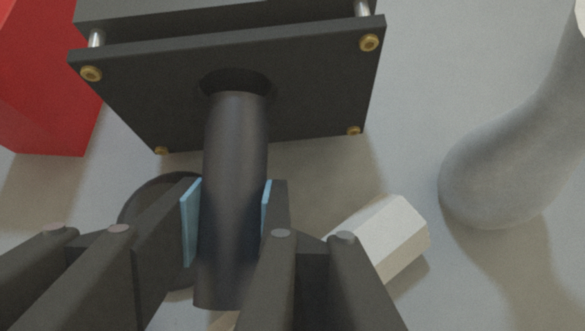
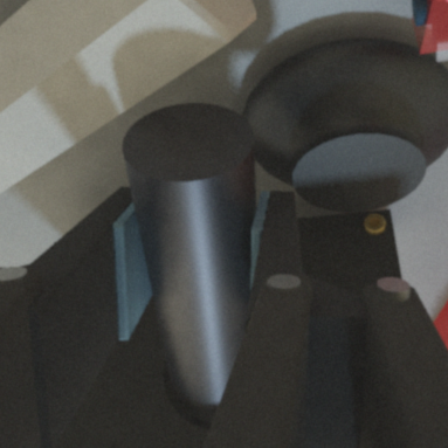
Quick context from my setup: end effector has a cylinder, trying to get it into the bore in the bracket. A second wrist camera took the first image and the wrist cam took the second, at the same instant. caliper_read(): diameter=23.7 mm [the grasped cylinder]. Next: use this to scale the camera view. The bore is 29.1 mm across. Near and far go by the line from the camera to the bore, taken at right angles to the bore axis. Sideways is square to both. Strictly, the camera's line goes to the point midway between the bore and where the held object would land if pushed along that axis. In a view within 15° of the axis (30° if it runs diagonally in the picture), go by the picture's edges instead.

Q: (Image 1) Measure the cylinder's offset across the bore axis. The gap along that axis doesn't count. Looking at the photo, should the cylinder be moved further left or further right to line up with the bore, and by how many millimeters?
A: Further left, 1 mm

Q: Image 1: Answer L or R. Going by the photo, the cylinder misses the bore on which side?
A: R

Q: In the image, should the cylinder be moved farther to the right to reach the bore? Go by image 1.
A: No

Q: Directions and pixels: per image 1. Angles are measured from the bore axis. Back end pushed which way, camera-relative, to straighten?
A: Toward the camera.

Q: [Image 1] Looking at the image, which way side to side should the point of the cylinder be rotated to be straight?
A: Left

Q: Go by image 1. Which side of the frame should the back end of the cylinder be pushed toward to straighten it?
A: Right

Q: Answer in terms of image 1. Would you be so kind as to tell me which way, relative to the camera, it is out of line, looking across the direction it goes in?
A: Toward the camera

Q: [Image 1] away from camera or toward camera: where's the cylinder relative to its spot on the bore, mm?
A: toward camera, 2 mm
